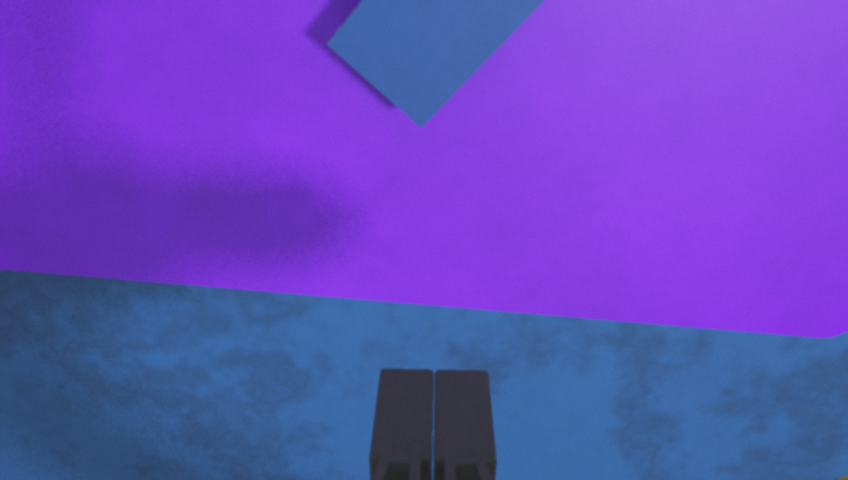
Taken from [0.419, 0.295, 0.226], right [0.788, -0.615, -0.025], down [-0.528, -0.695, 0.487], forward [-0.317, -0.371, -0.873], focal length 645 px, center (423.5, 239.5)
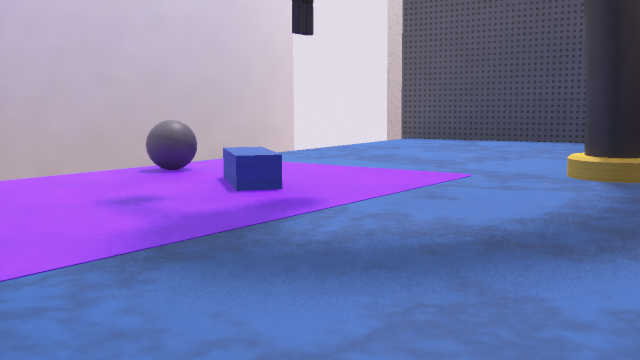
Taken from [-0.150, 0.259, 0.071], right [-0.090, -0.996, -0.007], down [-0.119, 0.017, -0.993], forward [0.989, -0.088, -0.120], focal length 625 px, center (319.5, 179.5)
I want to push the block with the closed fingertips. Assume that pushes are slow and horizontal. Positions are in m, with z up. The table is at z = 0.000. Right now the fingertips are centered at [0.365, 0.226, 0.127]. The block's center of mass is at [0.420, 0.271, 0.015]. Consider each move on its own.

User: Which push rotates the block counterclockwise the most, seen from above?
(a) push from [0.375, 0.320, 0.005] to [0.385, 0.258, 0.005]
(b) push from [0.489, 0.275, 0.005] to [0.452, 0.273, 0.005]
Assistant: (a)

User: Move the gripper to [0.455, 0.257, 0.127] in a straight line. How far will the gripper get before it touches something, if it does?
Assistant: All the way

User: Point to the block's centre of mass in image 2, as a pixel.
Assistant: [250, 166]

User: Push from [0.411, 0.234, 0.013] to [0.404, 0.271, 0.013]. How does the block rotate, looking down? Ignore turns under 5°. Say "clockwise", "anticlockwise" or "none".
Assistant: clockwise

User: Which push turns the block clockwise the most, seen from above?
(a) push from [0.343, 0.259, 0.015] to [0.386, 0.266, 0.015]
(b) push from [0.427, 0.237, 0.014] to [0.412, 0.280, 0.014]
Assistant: (b)

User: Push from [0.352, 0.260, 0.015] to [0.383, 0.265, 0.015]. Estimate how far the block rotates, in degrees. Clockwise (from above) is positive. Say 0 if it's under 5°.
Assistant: 0

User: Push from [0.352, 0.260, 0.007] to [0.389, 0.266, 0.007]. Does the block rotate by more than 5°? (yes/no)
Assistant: no

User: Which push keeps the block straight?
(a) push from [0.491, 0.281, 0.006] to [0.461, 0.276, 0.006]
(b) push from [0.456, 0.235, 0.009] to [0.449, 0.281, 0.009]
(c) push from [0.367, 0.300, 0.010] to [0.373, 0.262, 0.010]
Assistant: (a)

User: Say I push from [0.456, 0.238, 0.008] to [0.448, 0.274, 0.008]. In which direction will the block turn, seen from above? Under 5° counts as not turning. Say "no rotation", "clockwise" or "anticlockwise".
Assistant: anticlockwise

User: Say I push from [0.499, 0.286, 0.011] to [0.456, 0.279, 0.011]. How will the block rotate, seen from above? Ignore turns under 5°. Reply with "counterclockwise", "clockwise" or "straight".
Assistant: straight
